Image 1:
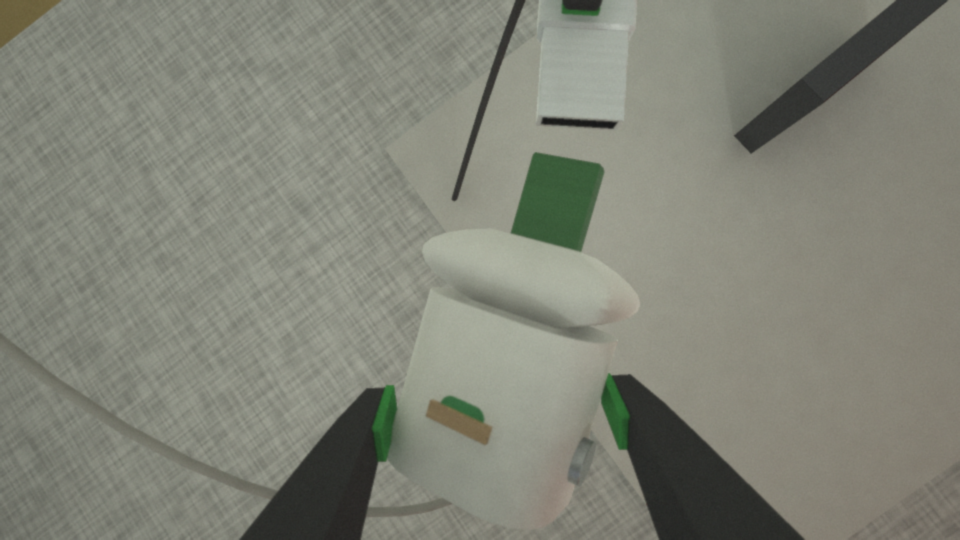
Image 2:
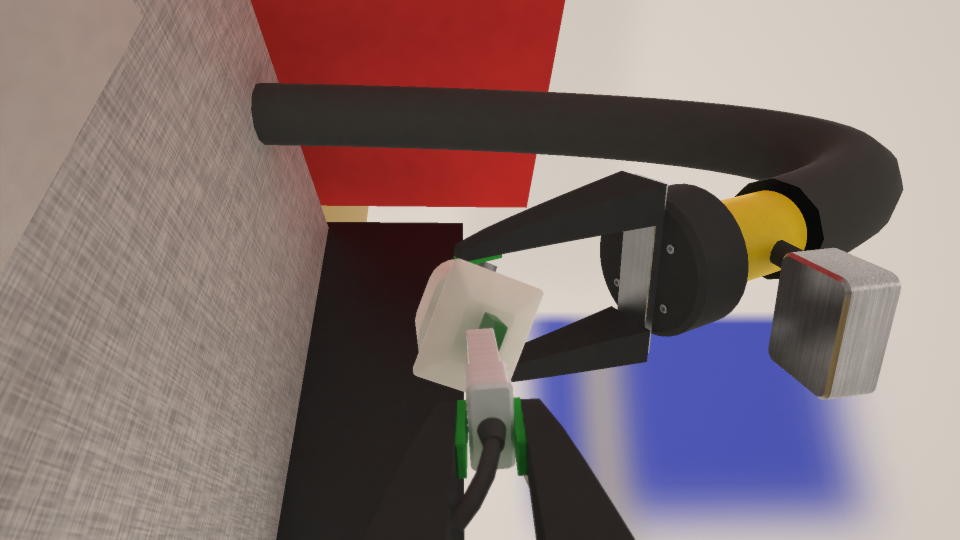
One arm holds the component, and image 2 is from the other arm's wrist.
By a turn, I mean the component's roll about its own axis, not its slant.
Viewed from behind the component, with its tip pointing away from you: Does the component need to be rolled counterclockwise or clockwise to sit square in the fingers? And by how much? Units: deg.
27° clockwise

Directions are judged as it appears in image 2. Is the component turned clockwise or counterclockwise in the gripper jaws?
clockwise

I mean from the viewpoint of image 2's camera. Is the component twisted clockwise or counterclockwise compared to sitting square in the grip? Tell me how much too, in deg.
27° clockwise

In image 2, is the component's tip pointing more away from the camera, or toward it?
toward
